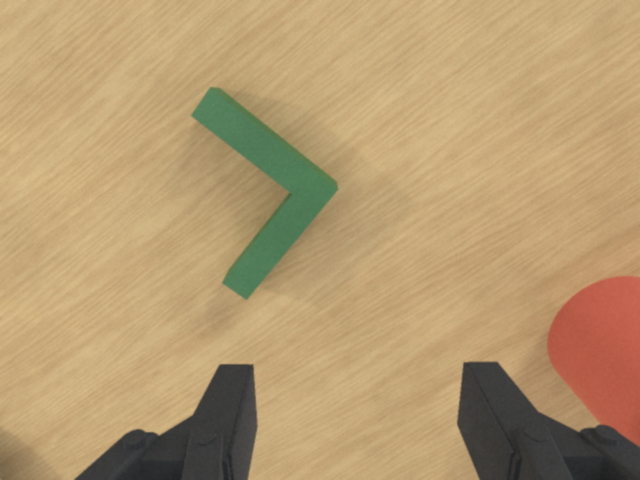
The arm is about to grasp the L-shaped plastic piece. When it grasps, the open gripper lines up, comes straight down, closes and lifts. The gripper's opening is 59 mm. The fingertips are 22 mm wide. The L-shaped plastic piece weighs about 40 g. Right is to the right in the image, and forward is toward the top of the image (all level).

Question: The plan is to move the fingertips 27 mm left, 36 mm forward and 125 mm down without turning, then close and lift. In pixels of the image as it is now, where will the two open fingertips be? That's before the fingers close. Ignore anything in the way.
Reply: [234, 184] and [346, 183]

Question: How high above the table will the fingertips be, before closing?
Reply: 5 mm

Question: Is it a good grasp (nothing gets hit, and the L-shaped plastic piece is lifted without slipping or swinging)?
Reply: Yes
